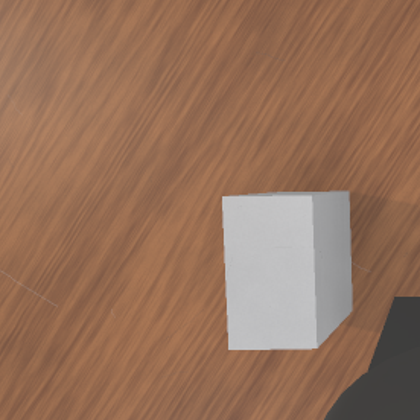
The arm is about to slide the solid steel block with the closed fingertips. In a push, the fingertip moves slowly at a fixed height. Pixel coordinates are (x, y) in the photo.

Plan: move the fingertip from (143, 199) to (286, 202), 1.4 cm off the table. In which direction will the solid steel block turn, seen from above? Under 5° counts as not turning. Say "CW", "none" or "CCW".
CW
